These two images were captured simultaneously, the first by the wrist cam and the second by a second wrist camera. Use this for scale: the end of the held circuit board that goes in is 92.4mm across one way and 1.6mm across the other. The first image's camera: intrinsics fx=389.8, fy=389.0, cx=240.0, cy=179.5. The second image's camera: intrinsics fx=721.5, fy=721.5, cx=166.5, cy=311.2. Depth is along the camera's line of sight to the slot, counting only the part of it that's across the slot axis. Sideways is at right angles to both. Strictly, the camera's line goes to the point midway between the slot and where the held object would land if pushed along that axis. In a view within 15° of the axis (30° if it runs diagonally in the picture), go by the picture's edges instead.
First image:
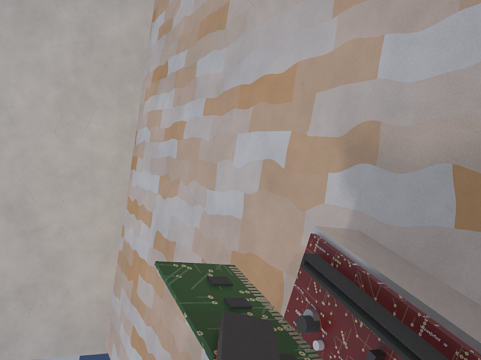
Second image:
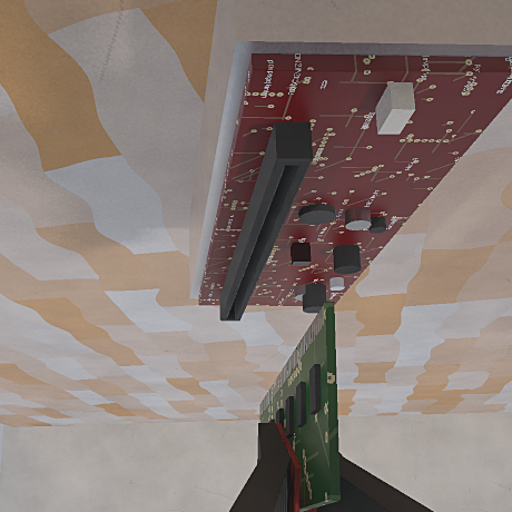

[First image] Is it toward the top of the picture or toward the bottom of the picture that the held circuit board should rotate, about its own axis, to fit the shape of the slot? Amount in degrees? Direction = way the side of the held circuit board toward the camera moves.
Down, 1 deg

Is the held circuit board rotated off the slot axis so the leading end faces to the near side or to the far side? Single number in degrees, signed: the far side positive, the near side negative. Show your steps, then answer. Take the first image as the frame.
If it were straight, the held circuit board would be seen about 52° from end-on
It's seen about 49° from end-on
Its tail end leans 52 - 49 = 3° to the near side, so its leading end points to the far side
So: 3

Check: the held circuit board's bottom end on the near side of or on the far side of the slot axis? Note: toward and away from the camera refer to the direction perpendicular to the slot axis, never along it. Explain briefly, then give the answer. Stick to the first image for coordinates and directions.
The first image: leading end at (301, 339), slot at (392, 339)
The second image: leading end at (287, 365), slot at (253, 264)
Let g be the gap along the axis, d the offset away from the first image's camera, and s the offset downward in the first image
s ≈ -2.3 mm
In the first image it looks 25.9 mm out along the axis: 0.66 g + 0.75 d + 0.01 s = 25.9
In the second image it looks 24.2 mm out along the axis: 0.94 g + 0.29 d - 0.18 s = 24.2
Solving: g = 20.1 mm, d = 16.9 mm
So: Far side
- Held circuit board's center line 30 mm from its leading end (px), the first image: (216, 345)
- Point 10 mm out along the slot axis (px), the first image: (368, 341)
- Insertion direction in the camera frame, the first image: [0.87, 0.13, 0.48]
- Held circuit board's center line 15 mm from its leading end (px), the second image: (288, 429)
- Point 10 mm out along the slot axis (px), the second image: (254, 307)
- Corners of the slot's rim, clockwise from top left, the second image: (284, 171), (297, 171), (235, 318), (227, 318)
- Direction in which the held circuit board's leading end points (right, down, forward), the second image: [0.04, -0.95, 0.32]
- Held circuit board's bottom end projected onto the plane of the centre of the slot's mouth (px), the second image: (283, 284)
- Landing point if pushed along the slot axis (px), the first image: (350, 335)
